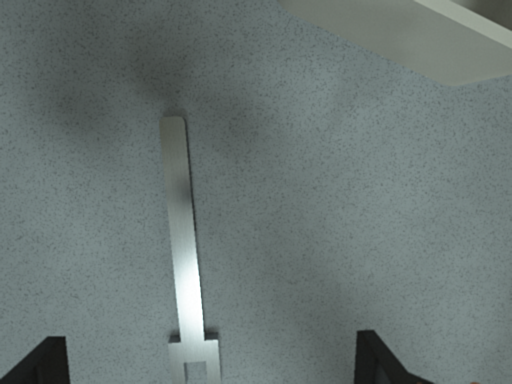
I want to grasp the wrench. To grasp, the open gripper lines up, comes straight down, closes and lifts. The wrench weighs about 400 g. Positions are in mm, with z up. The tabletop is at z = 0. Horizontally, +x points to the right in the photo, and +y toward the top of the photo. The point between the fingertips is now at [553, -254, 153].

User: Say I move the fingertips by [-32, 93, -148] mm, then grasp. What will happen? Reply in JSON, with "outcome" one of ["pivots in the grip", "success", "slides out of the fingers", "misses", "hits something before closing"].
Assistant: {"outcome": "pivots in the grip"}

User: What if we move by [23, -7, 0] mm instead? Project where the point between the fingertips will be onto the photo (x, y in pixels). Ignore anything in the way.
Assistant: [279, 376]

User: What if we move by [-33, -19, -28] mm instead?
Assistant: [145, 359]
